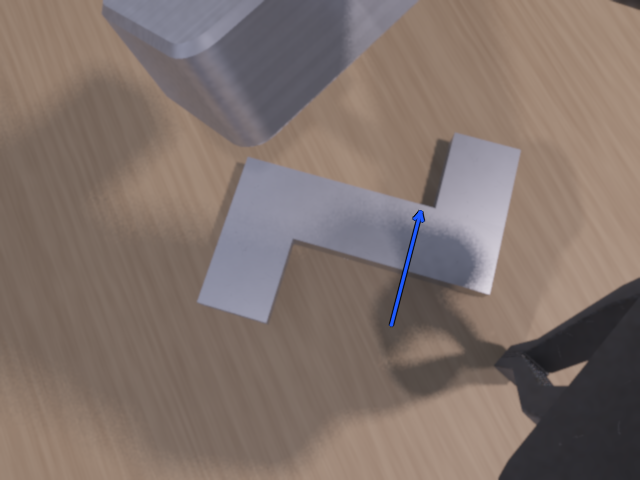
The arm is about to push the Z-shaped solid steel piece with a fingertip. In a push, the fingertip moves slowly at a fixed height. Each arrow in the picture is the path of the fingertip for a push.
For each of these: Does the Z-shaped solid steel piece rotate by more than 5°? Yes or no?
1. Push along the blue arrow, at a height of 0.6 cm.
Yes
